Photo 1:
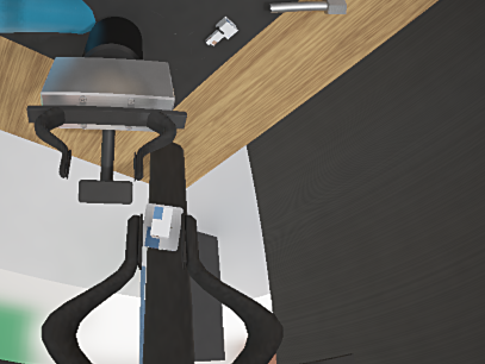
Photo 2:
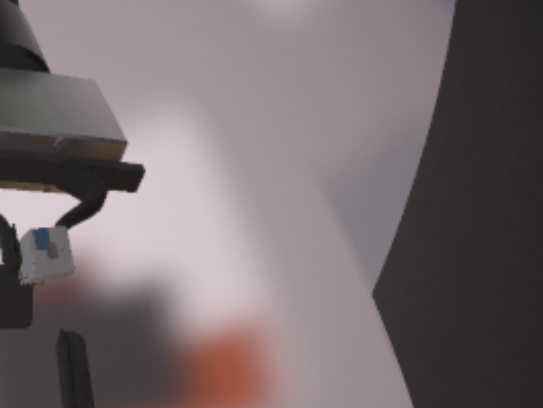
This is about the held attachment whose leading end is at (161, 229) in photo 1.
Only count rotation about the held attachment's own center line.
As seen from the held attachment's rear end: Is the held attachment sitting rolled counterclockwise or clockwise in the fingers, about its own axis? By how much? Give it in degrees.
clockwise, 8.5°
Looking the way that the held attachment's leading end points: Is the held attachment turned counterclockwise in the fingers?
no
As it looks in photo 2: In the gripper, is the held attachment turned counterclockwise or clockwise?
counterclockwise
